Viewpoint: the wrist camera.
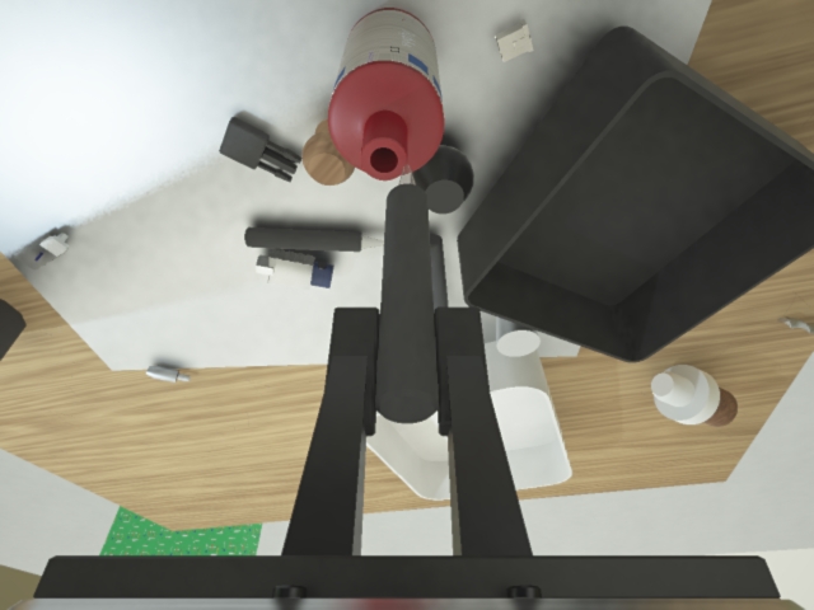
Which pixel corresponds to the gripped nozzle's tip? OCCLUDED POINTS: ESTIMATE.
(407, 166)
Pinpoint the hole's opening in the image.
(383, 160)
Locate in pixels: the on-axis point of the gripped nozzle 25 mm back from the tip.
(407, 208)
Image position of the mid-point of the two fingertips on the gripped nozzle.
(406, 314)
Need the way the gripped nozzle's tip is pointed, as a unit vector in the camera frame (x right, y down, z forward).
[0.00, -0.73, 0.68]
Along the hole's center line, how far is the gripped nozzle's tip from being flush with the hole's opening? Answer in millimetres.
2.2 mm
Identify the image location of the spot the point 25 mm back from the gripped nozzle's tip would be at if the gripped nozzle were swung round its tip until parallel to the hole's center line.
(407, 208)
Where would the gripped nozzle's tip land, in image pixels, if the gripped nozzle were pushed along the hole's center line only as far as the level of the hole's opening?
(407, 163)
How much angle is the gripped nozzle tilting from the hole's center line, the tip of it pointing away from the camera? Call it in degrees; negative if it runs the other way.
0
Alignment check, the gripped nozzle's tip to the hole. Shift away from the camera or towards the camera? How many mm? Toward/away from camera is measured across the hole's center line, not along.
0.7 mm towards
